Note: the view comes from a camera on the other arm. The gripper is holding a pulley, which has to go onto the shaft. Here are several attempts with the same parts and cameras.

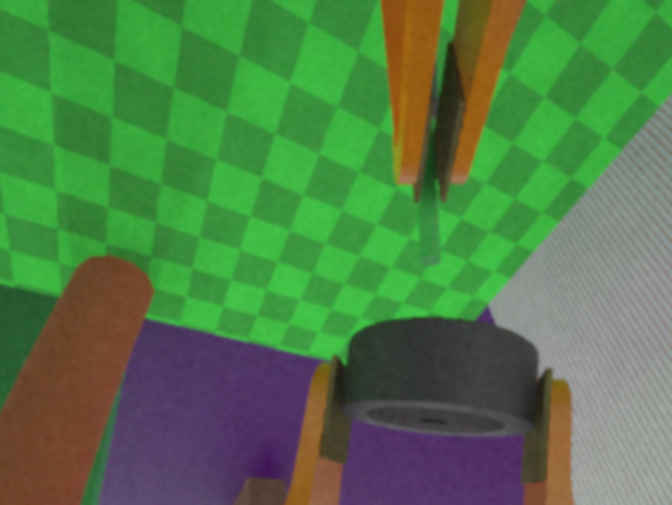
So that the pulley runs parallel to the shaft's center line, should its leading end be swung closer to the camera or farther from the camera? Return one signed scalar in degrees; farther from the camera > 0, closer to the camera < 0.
0

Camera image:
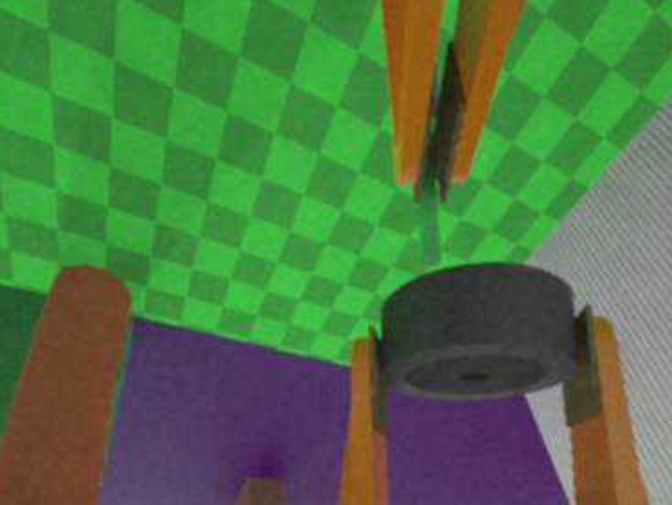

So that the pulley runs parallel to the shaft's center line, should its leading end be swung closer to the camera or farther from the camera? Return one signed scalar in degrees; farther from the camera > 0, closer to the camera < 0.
-2

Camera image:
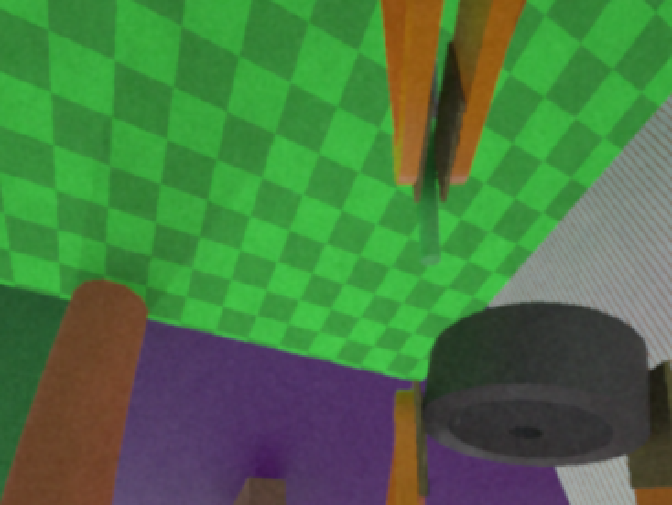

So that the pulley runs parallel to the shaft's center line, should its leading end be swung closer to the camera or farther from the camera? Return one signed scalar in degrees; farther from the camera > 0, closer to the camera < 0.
-14

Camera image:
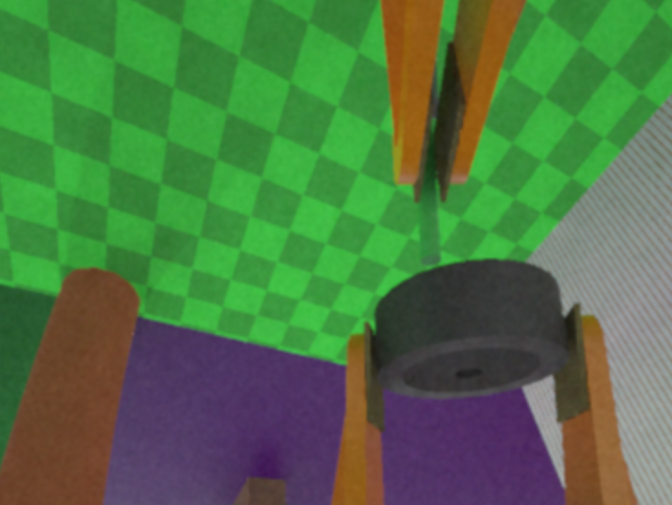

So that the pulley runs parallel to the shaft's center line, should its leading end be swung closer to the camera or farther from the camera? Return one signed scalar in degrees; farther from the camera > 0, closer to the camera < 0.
-3

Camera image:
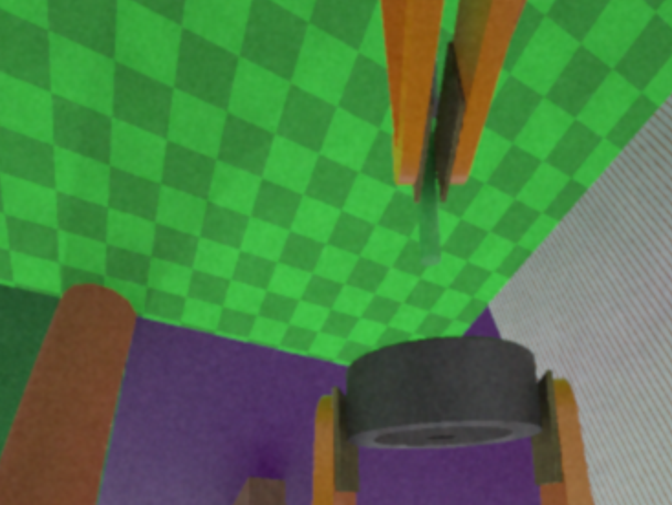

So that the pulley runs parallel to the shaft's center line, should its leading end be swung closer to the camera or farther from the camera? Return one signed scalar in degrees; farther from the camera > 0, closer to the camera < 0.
0

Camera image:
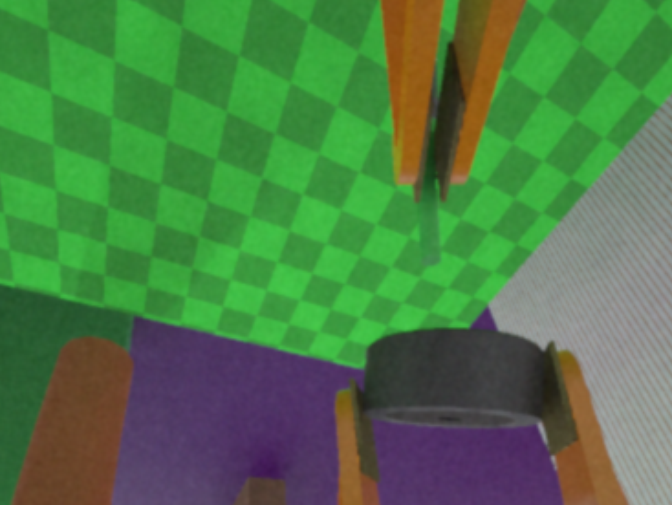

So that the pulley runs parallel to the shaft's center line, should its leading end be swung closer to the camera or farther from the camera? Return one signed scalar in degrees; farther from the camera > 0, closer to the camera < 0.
3

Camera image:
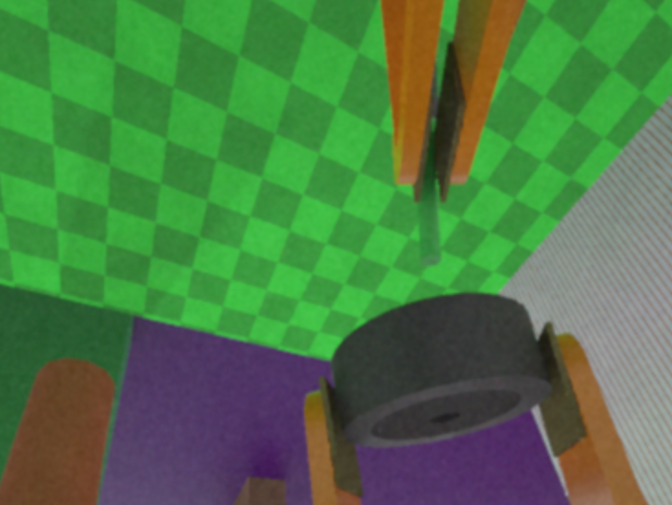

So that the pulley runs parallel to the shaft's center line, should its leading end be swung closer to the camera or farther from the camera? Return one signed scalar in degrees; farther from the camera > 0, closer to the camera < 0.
-5

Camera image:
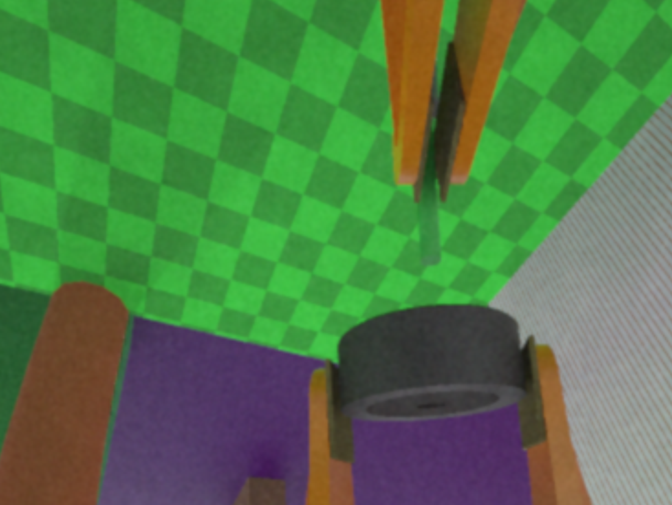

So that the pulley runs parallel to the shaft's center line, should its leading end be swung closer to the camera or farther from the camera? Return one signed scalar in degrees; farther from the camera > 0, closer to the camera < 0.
1
